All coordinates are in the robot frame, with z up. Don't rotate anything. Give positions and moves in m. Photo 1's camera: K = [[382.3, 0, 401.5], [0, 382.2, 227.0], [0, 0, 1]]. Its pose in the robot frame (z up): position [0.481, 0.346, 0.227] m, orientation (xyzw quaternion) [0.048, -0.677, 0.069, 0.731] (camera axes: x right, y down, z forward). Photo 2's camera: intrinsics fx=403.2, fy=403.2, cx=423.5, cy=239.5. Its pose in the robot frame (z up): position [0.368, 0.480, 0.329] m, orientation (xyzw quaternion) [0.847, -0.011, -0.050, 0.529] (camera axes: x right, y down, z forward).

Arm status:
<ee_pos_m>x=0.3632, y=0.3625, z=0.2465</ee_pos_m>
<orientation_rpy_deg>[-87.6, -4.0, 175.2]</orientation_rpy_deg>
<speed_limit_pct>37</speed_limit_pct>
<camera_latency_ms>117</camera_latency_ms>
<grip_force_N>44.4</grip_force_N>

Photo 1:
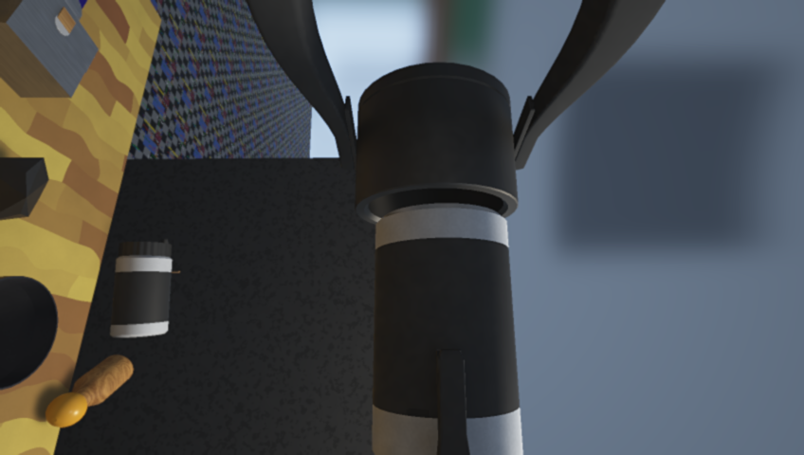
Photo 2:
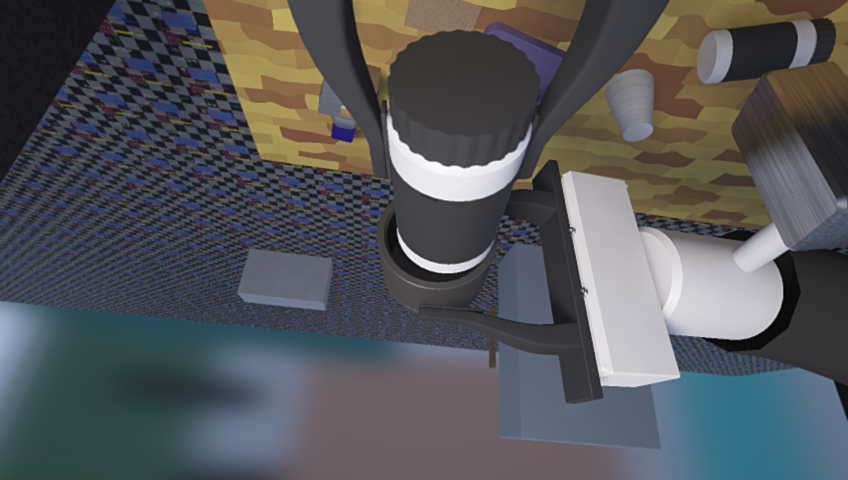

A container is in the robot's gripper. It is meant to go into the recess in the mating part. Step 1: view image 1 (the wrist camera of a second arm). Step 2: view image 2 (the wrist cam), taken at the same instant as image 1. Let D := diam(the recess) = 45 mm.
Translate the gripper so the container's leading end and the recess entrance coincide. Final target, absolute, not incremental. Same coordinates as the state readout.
x=0.3594, y=0.3588, z=0.2456
